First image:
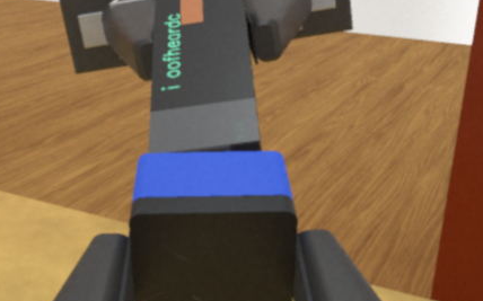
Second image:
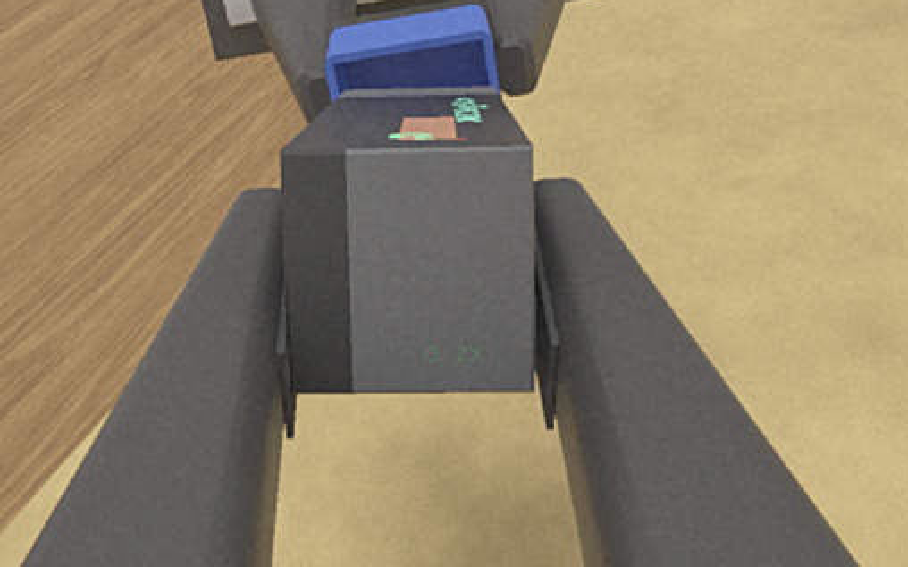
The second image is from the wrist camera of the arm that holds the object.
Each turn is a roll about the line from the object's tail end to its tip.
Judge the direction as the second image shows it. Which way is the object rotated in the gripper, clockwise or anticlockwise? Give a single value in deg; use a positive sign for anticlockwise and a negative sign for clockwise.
-0.6
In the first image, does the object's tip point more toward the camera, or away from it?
Toward
